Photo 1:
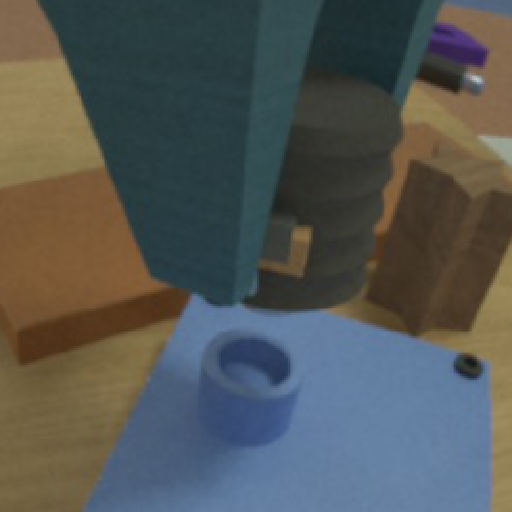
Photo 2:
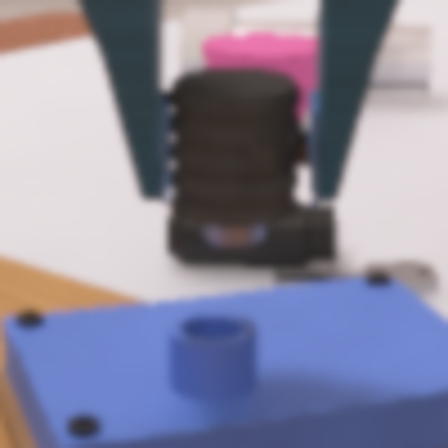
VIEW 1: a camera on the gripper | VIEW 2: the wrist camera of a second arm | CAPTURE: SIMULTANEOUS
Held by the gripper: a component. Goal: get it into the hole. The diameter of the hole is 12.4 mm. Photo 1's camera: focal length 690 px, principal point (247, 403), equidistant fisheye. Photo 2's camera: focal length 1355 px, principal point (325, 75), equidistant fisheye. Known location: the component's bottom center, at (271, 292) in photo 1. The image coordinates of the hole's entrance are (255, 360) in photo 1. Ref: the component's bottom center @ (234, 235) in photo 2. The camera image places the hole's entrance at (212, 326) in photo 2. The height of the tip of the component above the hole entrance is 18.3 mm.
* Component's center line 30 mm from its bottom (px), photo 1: (303, 100)

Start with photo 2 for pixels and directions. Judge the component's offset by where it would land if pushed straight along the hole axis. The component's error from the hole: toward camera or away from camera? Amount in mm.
Away from camera, 2.0 mm.

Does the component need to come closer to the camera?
Yes.

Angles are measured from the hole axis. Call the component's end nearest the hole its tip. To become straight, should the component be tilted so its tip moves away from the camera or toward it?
It should be tilted so its tip moves toward the camera.

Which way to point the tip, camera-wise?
Toward the camera.
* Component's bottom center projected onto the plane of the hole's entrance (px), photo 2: (234, 322)
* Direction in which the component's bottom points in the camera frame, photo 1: [-0.11, 0.70, 0.71]
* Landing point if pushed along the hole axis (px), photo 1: (251, 379)
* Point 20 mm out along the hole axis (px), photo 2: (211, 230)

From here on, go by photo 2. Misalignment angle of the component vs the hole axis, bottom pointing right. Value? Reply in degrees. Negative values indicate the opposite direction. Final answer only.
0
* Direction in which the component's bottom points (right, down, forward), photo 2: [-0.02, 0.97, 0.25]
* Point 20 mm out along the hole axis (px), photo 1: (276, 265)

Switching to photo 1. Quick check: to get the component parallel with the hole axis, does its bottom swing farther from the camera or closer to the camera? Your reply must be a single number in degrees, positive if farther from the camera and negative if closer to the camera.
+1
